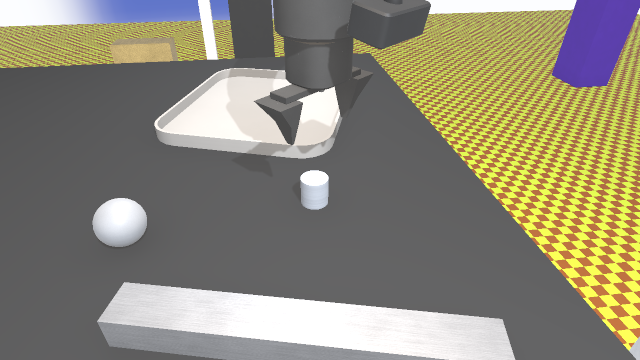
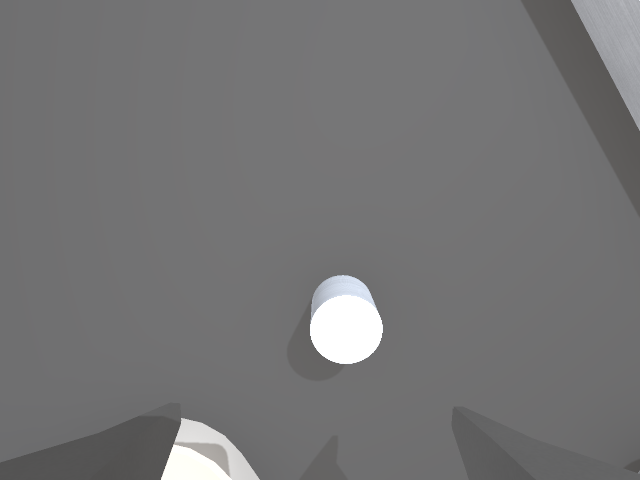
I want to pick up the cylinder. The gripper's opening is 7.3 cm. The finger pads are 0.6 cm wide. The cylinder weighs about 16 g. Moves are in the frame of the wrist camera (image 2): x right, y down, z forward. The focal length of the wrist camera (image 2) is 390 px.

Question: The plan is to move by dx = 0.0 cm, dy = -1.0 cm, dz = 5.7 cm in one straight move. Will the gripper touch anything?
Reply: No
